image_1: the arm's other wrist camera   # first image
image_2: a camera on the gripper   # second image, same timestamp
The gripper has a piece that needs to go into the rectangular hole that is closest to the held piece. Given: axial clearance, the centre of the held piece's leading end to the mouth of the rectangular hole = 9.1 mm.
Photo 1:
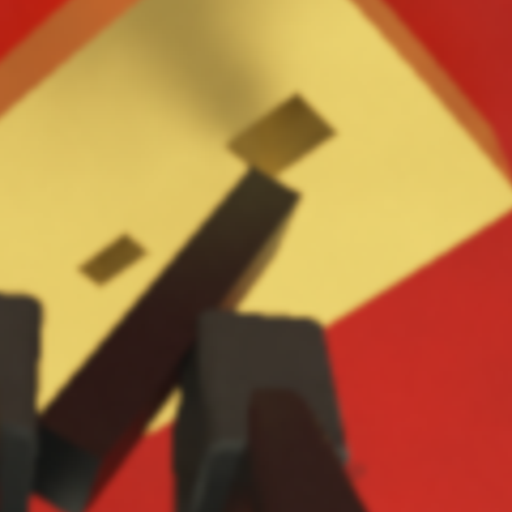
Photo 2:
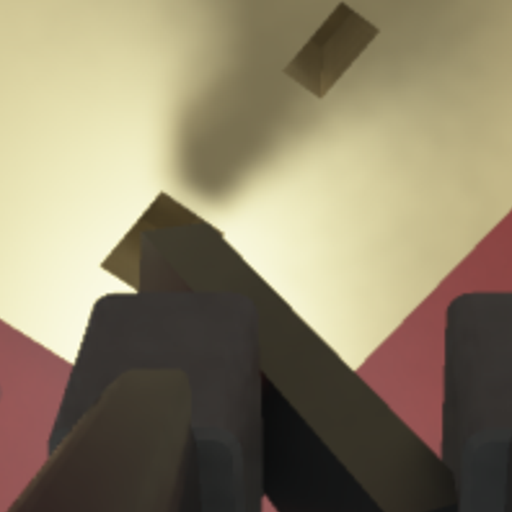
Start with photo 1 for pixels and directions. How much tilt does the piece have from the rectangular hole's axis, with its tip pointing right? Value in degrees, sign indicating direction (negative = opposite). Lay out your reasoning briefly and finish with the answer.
Tip at (263, 212)
30 mm back along its center line: (116, 398)
If it were straight, that would be at (293, 449)
The difference has a component of 168.4 px left
At about 12.47 px/mm, that's 168.4 / 12.47 = 13.5 mm
Its tail end leans asin(13.5 / 30) = 27° that way, so its tip points right
Answer: +27
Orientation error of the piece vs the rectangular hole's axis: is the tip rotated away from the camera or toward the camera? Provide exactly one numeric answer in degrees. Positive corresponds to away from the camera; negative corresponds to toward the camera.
+10
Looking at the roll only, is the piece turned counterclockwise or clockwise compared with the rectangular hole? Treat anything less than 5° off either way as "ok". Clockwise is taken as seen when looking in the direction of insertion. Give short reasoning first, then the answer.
Across its tip, its midline runs from (237, 197) to (289, 226)
Matched to the rectangular hole, that would run from (246, 188) to (280, 235)
So it's rolled about 32° counterclockwise
Answer: Counterclockwise
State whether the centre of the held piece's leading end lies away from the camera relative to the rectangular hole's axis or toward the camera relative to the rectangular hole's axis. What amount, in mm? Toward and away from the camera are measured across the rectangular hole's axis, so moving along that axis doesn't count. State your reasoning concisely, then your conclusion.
Photo 1: tip at (263, 212), rectangular hole at (281, 139)
Photo 2: tip at (172, 273), rectangular hole at (161, 250)
Let g be the gap along the axis, d the offset away from photo 1's camera, and s the offset to the right in photo 1
s ≈ -3.0 mm
In photo 1 it looks 6.8 mm out along the axis: 0.58 g + 0.81 d + 0.02 s = 6.8
In photo 2 it looks 1.7 mm out along the axis: 0.5 g - 0.72 d + 0.49 s = 1.7
Solving: g = 9.1 mm, d = 1.9 mm
Answer: 1.9 mm away
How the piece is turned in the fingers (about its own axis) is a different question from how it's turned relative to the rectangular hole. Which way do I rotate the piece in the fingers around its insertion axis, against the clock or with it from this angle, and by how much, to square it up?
Against the clock, 7°
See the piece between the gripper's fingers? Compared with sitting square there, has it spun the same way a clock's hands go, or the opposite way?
It has spun the same way as a clock's hands, by 7°.
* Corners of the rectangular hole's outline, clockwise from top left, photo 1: (223, 145), (297, 91), (339, 133), (266, 184)
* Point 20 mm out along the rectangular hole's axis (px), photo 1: (303, 266)
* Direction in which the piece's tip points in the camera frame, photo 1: [0.49, -0.55, 0.67]
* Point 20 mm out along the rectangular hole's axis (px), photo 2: (131, 377)
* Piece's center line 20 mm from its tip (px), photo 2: (280, 399)
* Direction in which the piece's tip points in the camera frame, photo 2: [-0.47, -0.37, 0.81]
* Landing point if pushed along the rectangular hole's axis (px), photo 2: (183, 222)
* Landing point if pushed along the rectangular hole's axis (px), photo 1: (255, 158)
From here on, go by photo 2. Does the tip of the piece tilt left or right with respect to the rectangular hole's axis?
Left
